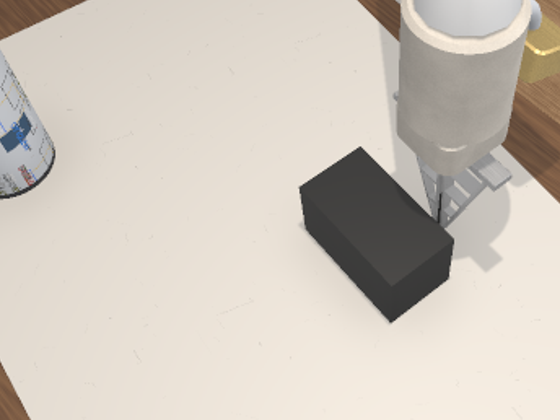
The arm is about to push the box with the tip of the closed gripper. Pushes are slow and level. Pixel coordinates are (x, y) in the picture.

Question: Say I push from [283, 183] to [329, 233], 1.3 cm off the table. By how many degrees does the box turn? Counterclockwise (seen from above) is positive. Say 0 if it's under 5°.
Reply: 15
